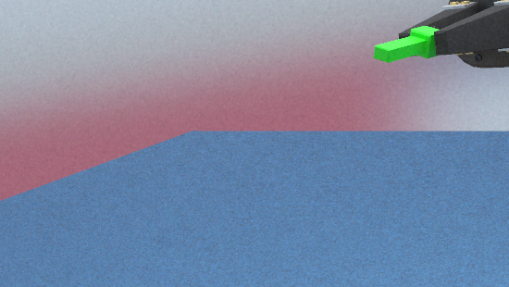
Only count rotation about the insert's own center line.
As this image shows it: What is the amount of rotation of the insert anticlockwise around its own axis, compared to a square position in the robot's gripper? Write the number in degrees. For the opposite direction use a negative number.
-18
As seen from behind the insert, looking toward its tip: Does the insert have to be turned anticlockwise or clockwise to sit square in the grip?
clockwise
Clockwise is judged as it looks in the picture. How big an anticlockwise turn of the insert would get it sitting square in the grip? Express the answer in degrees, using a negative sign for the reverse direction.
18
